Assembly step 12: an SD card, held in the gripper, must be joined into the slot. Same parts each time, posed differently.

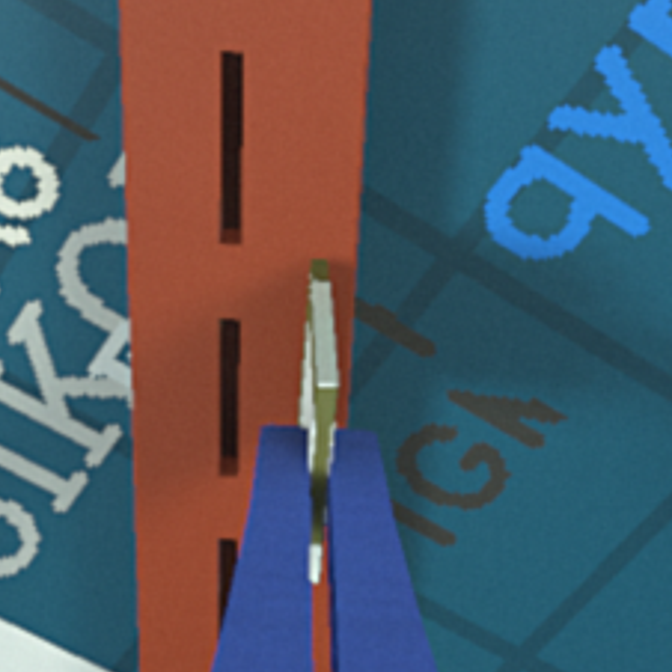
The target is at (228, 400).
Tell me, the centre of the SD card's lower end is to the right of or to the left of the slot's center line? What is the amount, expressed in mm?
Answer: right, 10.5 mm
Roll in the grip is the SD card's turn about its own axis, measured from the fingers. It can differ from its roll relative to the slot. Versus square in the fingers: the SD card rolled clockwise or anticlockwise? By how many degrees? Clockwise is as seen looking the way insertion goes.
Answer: 0.0°
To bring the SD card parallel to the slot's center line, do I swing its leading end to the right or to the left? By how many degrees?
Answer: right, 0.3°
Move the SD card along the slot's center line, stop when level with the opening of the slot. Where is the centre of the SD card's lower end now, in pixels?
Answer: (311, 341)

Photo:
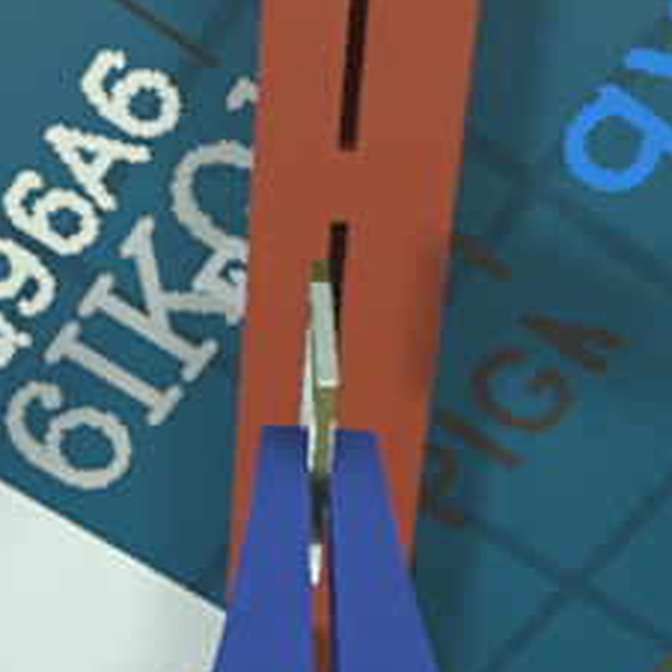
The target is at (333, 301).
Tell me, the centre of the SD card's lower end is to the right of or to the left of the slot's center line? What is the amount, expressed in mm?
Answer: left, 3.3 mm
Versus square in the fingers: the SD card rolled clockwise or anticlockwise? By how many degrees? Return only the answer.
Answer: 0.0°
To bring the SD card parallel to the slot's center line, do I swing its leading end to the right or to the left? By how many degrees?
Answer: 0.0°
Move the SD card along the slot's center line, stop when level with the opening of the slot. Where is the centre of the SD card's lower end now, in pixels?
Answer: (310, 284)

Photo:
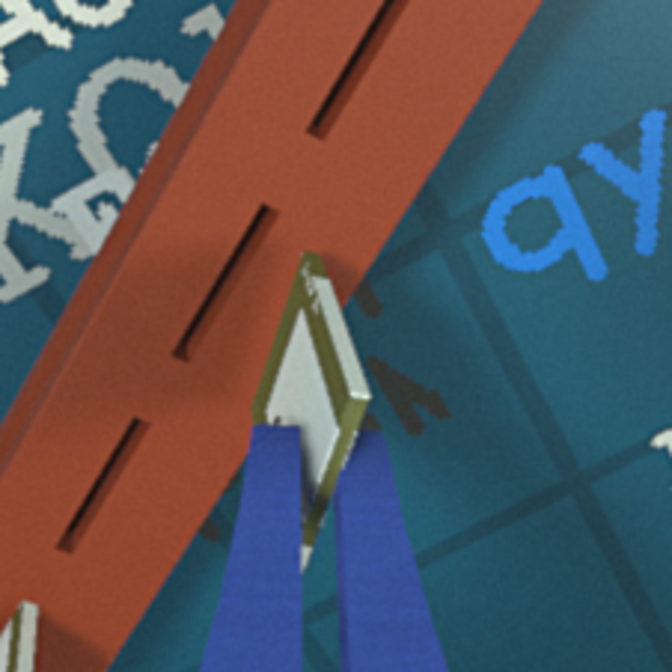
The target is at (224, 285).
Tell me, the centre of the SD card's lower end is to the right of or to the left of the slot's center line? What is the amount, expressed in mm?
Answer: right, 6.1 mm
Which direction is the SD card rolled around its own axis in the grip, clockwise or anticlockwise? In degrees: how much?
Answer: clockwise, 12.9°
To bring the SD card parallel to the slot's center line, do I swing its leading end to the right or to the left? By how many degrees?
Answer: 0.0°
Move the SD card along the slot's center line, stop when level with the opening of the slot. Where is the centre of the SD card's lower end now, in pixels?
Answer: (279, 316)

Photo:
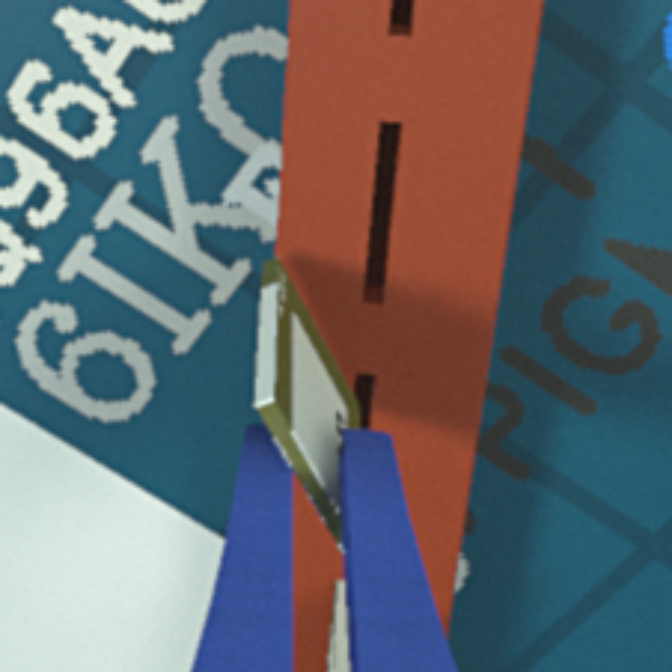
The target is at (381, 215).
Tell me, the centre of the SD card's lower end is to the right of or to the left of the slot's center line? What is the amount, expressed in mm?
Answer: left, 8.0 mm
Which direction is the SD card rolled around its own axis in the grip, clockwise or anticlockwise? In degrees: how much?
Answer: anticlockwise, 29.6°
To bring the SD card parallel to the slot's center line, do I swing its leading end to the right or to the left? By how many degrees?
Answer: right, 3.7°
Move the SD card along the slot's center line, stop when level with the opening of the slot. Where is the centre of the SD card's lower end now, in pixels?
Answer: (313, 325)

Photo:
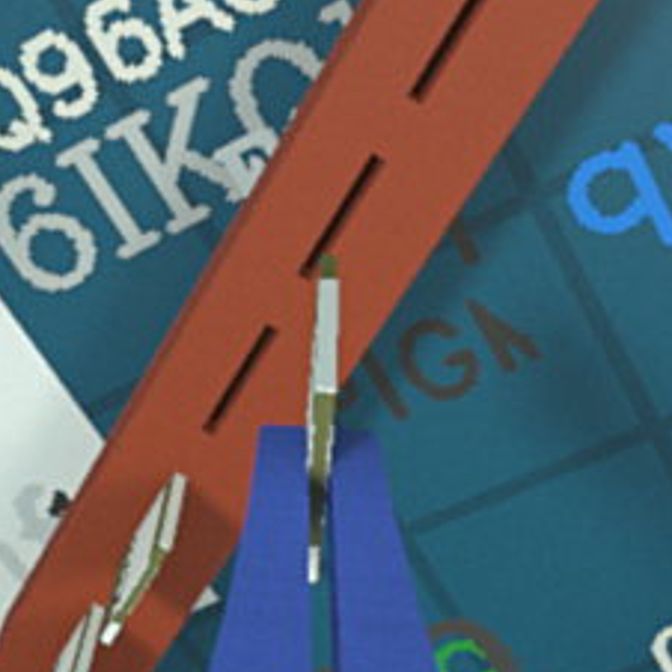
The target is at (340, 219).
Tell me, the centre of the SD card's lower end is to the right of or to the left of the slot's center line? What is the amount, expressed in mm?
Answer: left, 2.3 mm
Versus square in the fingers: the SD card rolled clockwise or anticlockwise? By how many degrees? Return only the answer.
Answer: 0.0°
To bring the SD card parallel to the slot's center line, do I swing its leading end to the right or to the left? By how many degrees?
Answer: 0.0°
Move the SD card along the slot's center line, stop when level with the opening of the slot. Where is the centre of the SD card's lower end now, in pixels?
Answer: (326, 213)

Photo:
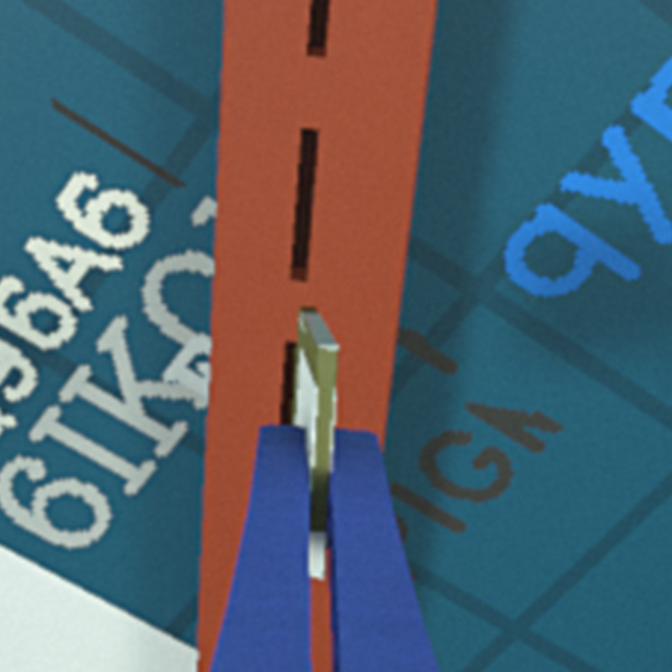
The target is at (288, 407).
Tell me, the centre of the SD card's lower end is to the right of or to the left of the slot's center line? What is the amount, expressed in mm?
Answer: right, 1.9 mm
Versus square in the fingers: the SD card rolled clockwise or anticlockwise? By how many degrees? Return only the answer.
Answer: anticlockwise, 0.4°
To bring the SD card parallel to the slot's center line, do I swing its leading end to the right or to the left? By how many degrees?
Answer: right, 3.3°
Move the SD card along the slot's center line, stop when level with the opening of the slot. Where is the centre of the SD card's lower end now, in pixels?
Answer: (300, 294)

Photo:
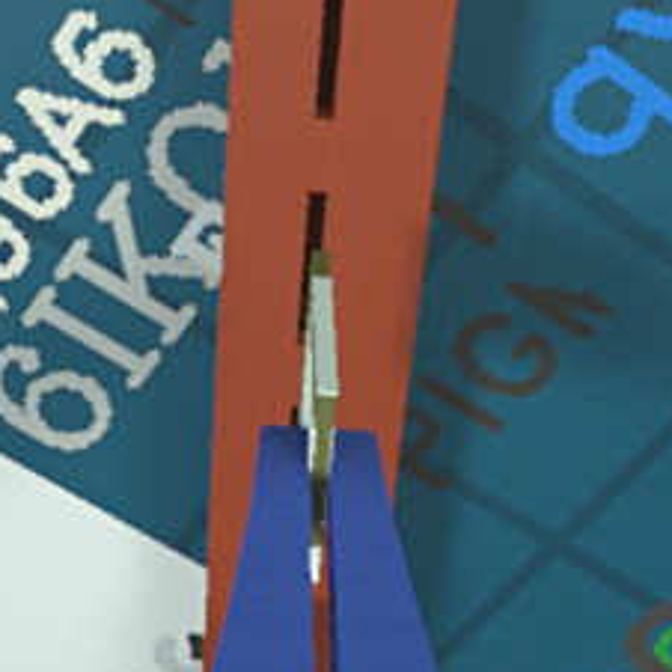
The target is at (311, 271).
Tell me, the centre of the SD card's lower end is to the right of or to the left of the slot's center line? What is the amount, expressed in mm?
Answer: 0.0 mm
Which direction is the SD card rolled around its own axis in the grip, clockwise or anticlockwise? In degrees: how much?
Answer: 0.0°
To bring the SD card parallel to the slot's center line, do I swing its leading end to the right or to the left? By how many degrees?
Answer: 0.0°
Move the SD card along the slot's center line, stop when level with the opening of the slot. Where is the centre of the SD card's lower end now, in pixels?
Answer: (311, 271)
